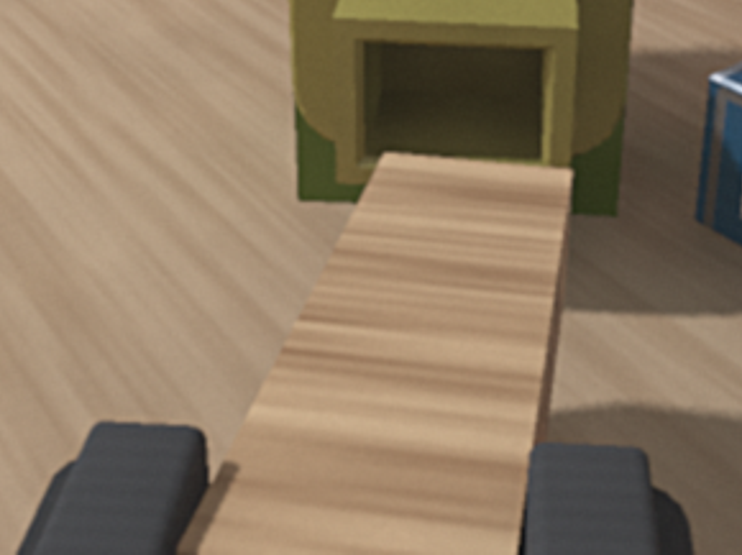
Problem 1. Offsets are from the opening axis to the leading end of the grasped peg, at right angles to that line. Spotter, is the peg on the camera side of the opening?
No
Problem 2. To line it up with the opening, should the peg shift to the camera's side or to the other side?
the camera's side
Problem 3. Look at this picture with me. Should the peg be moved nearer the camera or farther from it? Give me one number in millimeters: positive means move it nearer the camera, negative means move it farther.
+3.3 mm
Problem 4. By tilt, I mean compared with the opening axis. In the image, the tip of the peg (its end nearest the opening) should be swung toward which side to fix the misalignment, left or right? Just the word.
left
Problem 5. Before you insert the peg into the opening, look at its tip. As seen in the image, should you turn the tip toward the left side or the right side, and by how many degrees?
The left side, 6 degrees
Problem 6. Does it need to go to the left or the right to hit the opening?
left
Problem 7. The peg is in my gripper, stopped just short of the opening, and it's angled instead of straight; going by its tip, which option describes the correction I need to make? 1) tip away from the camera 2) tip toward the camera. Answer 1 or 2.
2
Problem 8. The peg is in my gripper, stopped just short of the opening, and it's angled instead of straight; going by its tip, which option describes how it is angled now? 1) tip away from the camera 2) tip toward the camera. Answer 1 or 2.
1
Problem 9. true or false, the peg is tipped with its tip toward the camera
false
